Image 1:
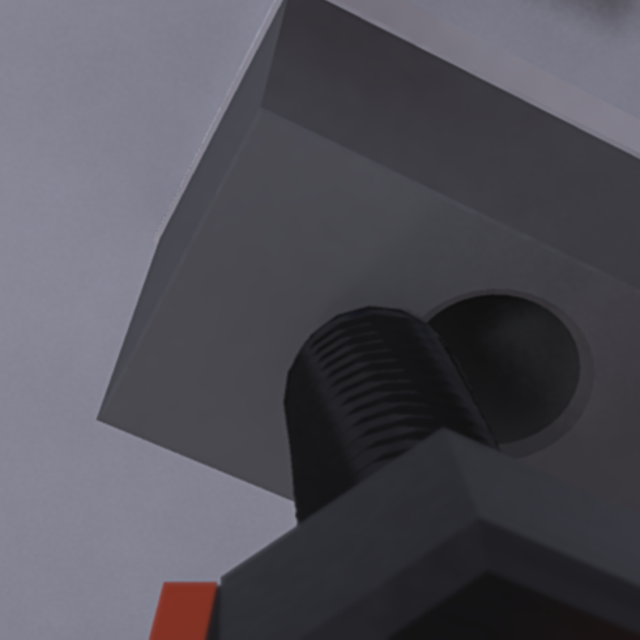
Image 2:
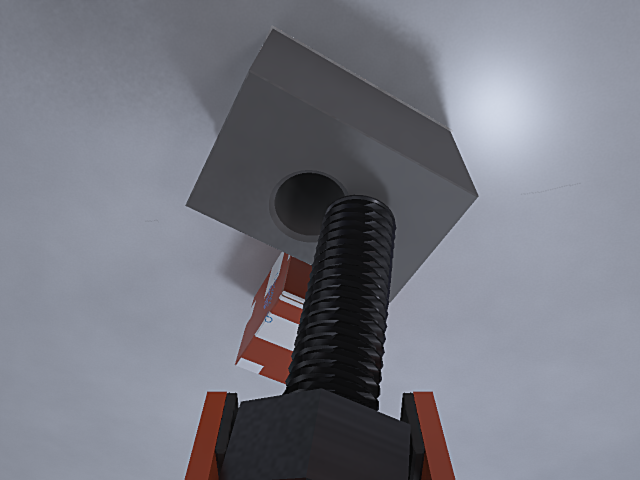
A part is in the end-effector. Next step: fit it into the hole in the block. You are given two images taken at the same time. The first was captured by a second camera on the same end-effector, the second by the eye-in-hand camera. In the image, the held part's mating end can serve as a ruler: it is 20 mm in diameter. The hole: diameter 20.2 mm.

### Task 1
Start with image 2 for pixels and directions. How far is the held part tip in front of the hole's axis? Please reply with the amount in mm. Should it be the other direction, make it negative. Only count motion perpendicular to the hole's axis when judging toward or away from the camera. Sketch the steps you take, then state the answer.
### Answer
Image 2: tip at (359, 220), hole at (310, 207)
Image 1: tip at (372, 389), hole at (494, 378)
Let g be the gap along the axis, d the offset away from image 2's camera, and s the offset to the right in image 2
s ≈ 13.8 mm
In image 2 it looks 1.7 mm out along the axis: 0.5 g + 0.86 d - 0.08 s = 1.7
In image 1 it looks -0.2 mm out along the axis: 0.53 g - 0.84 d - 0.11 s = -0.2
Solving: g = 4.0 mm, d = 0.9 mm
So: -0.9
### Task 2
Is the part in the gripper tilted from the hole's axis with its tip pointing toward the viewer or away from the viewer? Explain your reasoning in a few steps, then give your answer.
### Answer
If it were straight, the part would be seen about 31° from end-on
It's seen about 44° from end-on
Its rear end leans 44 - 31 = 13° away from the viewer, so its tip points toward the viewer
So: toward
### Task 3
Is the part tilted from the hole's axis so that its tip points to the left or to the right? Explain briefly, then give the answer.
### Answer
Tip at (359, 220)
50 mm back along its center line: (333, 386)
If it were straight, that would be at (364, 354)
The difference has a component of 28.6 px to the left
At about 5.02 px/mm, that's 28.6 / 5.02 = 5.7 mm
Its rear end leans asin(5.7 / 50) = 7° that way, so its tip points to the right
So: right
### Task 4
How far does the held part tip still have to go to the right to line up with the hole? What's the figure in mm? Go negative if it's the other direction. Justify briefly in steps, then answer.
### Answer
Tip at (359, 220), hole at (310, 207)
Gap along the axis ≈ 3.9 mm
Pushed straight in, it lands at (359, 213)
Its miss has a component of 49.6 px to the right
Scale that way ≈ 3.6 px/mm
Offset = 49.6 / 3.6 = 13.8 mm
So: -13.8
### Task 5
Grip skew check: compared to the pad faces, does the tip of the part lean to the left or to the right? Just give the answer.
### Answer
right
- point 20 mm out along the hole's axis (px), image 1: (505, 482)
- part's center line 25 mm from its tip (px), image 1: (398, 476)
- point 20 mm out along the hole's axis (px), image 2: (305, 248)
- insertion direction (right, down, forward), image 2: [0.05, -0.55, 0.84]
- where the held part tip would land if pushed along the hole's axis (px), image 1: (373, 371)
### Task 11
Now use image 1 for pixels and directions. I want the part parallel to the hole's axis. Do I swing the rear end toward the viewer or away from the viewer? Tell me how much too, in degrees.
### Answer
13 deg away
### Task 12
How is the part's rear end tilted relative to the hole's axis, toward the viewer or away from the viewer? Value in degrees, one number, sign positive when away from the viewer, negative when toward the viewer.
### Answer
-13
